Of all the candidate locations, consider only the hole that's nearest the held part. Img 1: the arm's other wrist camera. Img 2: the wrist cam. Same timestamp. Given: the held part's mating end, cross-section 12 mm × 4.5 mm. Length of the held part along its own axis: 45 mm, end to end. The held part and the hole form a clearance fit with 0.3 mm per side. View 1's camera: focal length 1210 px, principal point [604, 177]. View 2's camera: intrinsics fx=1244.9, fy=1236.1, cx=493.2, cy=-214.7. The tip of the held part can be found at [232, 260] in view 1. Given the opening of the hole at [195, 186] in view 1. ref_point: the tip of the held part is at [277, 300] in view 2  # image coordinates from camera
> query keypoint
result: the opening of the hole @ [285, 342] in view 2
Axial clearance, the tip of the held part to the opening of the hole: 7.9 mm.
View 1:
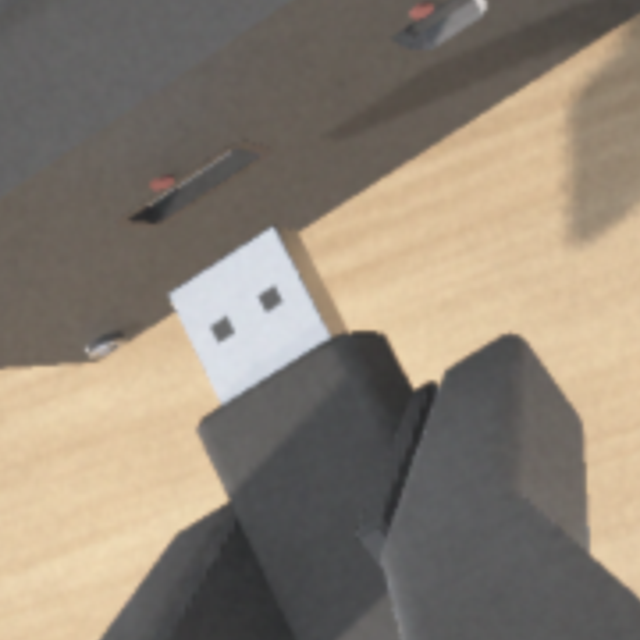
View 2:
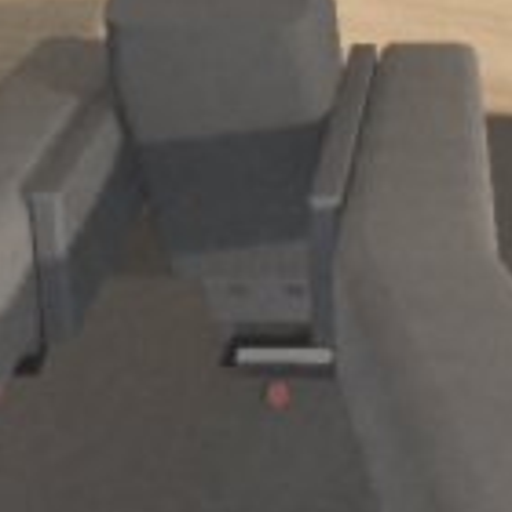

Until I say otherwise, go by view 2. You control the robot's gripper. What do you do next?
It's lined up and straight, so guide it straight in.
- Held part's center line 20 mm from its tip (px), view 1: [330, 455]
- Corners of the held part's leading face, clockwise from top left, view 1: [165, 293], [272, 224], [296, 227], [193, 294]
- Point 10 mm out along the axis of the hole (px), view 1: [242, 279]
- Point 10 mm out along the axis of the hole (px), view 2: [274, 289]
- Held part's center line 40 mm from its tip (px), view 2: [222, 24]
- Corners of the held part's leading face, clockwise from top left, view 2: [219, 278], [341, 280], [336, 323], [210, 321]
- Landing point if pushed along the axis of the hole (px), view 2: [285, 342]
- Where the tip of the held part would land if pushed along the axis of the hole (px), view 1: [195, 186]
